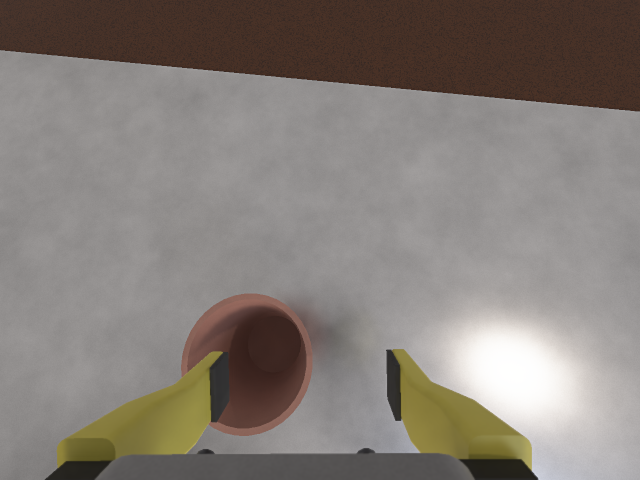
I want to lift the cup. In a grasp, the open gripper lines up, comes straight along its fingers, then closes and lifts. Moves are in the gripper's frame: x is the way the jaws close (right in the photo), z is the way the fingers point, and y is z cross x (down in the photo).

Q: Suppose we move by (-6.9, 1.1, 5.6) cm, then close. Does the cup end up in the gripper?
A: Yes.

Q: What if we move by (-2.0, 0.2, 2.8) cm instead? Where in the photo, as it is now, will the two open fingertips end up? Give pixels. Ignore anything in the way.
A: (210, 353) and (337, 351)

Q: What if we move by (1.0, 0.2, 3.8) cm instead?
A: (270, 346) and (390, 344)

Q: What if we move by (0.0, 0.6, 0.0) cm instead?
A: (229, 388) and (386, 387)

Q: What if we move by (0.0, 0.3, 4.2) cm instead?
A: (254, 343) and (371, 342)
